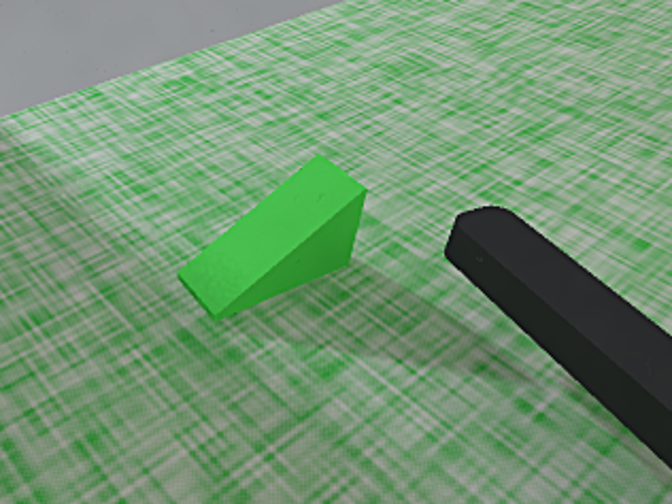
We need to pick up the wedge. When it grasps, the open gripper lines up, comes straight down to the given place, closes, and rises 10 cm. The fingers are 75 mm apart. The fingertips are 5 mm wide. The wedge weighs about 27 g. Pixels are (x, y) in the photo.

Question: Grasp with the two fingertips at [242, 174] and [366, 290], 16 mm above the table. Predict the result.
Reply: It's held firmly, and lifts cleanly.
